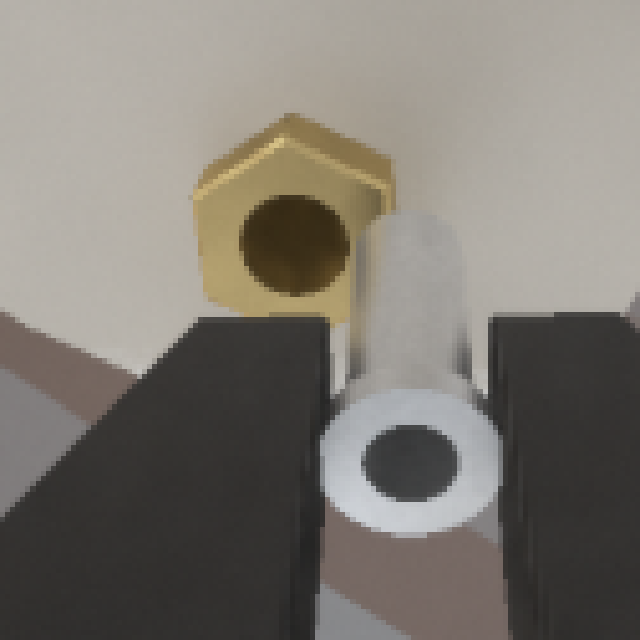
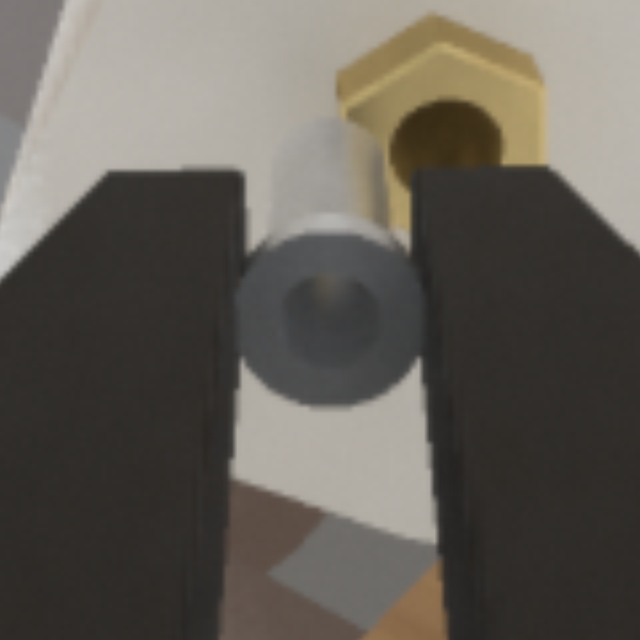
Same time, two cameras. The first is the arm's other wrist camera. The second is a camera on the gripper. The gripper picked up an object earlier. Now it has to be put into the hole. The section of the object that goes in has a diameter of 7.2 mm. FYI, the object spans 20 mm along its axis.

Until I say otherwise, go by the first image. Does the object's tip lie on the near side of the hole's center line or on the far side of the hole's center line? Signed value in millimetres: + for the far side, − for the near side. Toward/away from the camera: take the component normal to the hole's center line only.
-1.6
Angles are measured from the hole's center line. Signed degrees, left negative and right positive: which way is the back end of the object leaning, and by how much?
+4°
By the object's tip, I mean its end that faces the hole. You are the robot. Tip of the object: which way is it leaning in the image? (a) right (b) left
b
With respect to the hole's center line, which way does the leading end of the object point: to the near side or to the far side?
Near side
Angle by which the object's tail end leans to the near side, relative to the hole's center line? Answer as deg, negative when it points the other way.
-6
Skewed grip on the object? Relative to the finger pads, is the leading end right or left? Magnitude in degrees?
0°
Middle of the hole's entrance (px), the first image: [294, 245]
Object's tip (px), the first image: [409, 258]
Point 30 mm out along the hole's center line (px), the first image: [213, 524]
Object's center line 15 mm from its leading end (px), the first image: [410, 407]
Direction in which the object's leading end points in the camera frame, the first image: [0.00, -0.47, 0.88]
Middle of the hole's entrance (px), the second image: [446, 150]
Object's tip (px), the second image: [328, 171]
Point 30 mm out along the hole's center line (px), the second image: [533, 469]
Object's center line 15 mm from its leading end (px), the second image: [329, 279]
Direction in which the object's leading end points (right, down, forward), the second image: [0.00, -0.26, 0.97]
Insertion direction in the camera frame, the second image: [-0.05, -0.38, 0.93]
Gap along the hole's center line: 2.0 mm
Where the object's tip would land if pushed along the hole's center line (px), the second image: [326, 156]
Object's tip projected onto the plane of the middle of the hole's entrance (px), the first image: [410, 245]
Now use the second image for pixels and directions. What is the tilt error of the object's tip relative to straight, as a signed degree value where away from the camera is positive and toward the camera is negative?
+7°
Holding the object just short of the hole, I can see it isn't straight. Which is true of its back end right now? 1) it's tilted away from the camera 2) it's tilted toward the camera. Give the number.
2
